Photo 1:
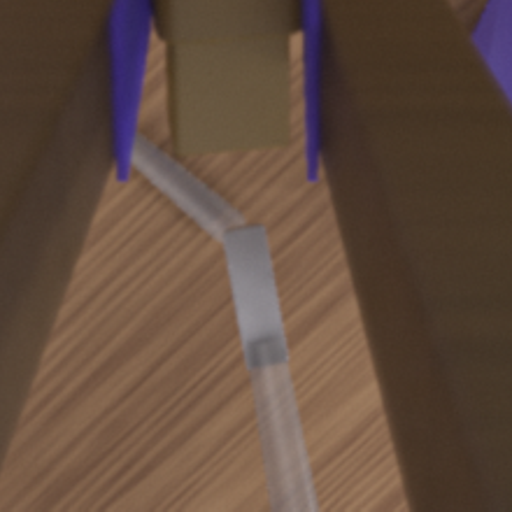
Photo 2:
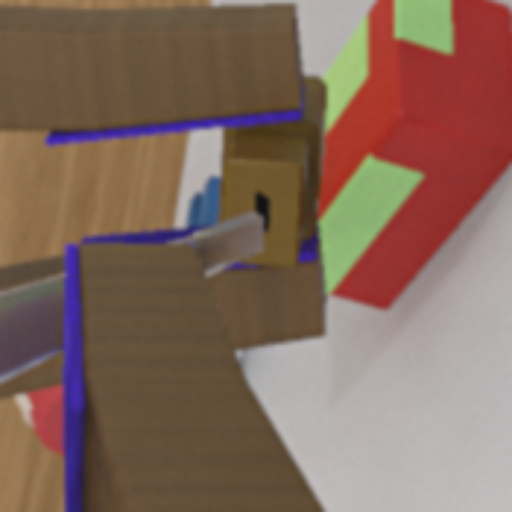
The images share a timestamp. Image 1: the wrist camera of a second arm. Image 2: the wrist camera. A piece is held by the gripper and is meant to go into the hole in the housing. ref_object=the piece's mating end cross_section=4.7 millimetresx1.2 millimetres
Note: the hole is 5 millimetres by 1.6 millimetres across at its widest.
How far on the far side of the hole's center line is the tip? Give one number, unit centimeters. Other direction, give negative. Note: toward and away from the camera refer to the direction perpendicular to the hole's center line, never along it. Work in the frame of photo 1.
0.0
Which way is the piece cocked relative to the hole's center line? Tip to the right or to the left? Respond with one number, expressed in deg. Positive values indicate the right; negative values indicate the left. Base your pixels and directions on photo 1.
-9
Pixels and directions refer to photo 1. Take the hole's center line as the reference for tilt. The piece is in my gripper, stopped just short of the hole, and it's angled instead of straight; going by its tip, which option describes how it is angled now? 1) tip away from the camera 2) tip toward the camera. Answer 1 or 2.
1
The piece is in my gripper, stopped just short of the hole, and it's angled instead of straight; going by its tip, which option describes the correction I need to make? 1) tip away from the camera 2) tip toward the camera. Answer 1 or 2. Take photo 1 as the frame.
2
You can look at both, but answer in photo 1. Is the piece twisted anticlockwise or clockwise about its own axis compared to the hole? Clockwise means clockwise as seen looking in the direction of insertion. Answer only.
anticlockwise
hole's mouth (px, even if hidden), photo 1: x=227, y=133
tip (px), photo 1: x=242, y=226
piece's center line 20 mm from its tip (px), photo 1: x=274, y=401
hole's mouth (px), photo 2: x=262, y=214
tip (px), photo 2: x=258, y=233
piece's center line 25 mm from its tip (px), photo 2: x=163, y=271
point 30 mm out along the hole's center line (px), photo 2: x=243, y=304
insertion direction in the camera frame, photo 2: [0.15, -0.31, 0.94]
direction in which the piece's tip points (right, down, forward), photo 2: [0.44, -0.16, 0.89]
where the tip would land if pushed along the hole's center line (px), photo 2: x=265, y=201
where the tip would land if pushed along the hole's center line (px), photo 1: x=241, y=131
